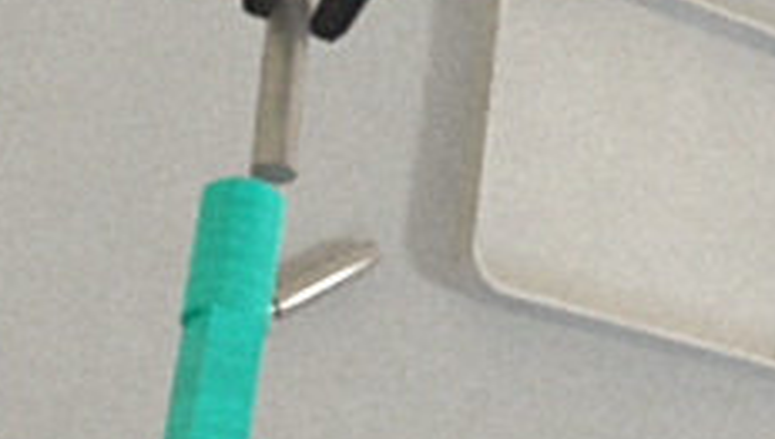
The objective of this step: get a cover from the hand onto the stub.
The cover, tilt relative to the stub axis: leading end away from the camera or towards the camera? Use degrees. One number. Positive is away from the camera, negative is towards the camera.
2
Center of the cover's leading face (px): [243, 197]
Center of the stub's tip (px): [273, 173]
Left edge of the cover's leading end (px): [201, 191]
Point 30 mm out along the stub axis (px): [246, 421]
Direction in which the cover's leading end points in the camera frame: [0.17, -0.88, 0.43]
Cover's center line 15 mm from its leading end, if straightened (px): [229, 318]
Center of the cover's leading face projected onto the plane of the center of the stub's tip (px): [246, 171]
